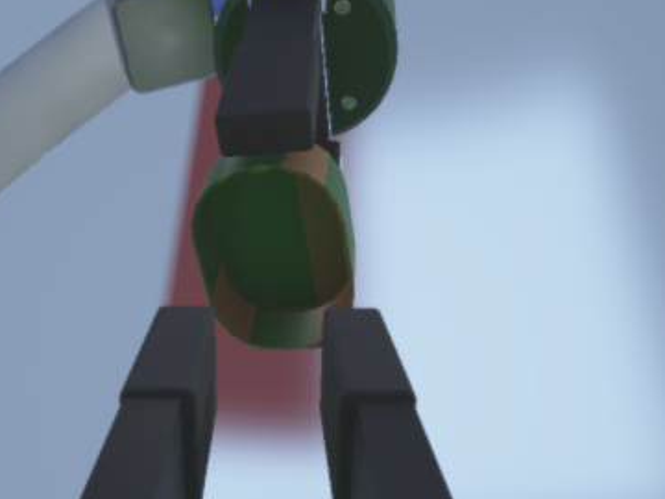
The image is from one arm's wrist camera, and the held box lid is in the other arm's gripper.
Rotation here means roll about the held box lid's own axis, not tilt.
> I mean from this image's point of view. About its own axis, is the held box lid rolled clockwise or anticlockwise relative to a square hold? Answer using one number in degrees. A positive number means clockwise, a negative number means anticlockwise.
-4

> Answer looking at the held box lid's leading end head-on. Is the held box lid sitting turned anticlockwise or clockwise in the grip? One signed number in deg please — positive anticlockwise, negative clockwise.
4

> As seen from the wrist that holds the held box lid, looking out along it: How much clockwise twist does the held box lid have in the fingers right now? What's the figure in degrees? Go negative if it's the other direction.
4
